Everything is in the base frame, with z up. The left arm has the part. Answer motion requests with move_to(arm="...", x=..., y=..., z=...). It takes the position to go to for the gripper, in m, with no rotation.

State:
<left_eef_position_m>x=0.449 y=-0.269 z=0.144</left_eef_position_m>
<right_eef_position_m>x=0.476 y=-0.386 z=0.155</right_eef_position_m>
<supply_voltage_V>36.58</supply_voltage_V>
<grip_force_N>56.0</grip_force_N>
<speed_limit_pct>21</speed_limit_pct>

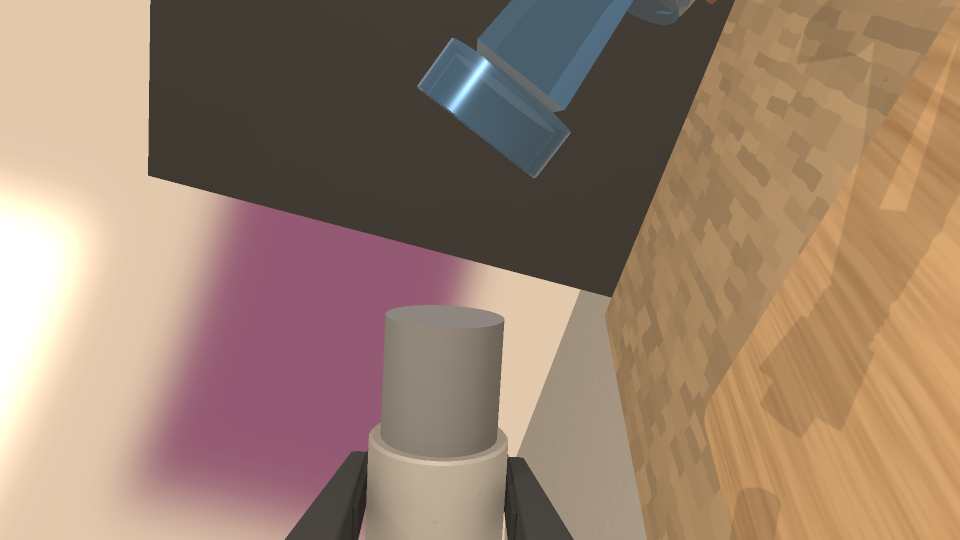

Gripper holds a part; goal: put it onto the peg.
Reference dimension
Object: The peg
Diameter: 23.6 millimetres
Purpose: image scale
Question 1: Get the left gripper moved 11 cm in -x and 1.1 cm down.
move_to(arm="left", x=0.339, y=-0.269, z=0.133)
